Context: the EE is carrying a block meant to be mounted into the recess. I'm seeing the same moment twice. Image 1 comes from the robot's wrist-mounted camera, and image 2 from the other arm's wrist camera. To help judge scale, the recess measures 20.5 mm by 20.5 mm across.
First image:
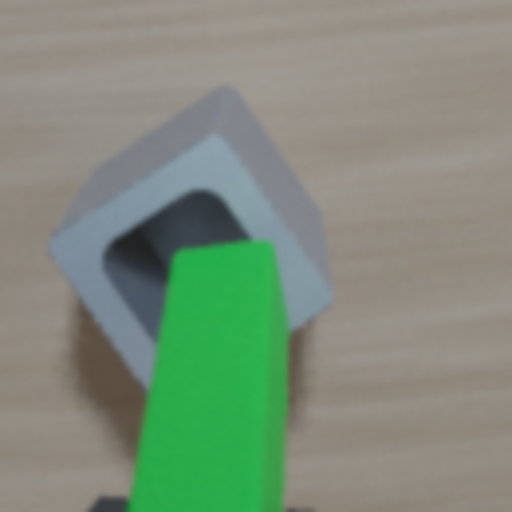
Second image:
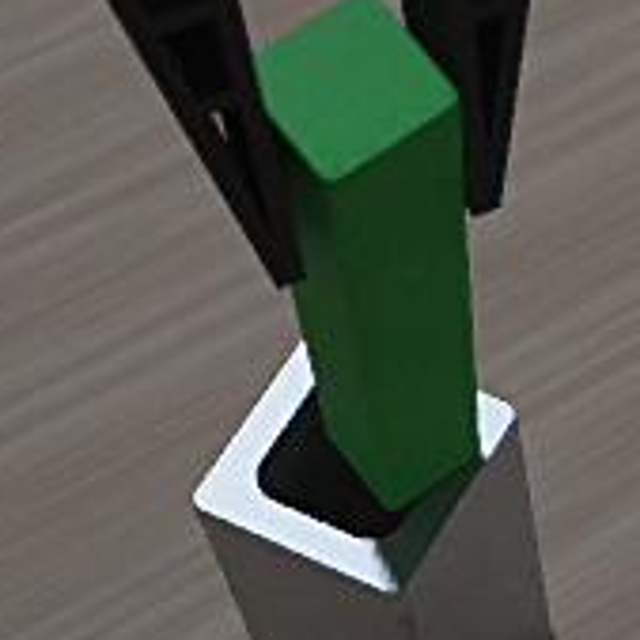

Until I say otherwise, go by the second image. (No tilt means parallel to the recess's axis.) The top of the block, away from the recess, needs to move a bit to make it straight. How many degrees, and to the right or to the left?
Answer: 2° to the left
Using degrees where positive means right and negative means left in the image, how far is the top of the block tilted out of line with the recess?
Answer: 2°
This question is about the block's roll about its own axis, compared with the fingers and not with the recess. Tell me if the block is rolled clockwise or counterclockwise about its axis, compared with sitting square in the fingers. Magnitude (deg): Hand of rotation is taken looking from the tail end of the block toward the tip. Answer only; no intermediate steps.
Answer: Counterclockwise, 14°
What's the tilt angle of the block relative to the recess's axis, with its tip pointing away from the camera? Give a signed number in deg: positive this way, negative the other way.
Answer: +12
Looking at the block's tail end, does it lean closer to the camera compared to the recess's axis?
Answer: Yes
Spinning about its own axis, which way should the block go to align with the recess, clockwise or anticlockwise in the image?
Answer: It should go anticlockwise.
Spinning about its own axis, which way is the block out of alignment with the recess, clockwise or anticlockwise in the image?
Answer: It's out clockwise.
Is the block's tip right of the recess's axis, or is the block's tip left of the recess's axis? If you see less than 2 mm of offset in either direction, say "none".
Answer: Right
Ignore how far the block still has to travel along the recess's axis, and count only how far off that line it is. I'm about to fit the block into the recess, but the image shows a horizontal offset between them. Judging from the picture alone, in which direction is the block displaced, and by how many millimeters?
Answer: Right, 6.2 mm.
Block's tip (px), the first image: (231, 290)
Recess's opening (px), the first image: (189, 273)
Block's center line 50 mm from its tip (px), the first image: (212, 473)
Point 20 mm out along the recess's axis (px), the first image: (182, 307)
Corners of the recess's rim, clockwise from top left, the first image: (89, 253), (209, 176), (290, 292), (171, 368)
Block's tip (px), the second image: (403, 438)
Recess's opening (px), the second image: (355, 454)
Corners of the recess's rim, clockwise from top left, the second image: (327, 363), (467, 422), (385, 551), (241, 487)
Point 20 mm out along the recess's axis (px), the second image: (329, 365)
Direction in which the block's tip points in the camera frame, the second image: [-0.09, 0.30, 0.95]
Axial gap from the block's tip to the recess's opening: 1.9 mm
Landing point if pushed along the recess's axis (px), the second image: (405, 446)
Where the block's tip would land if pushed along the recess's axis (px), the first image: (231, 287)
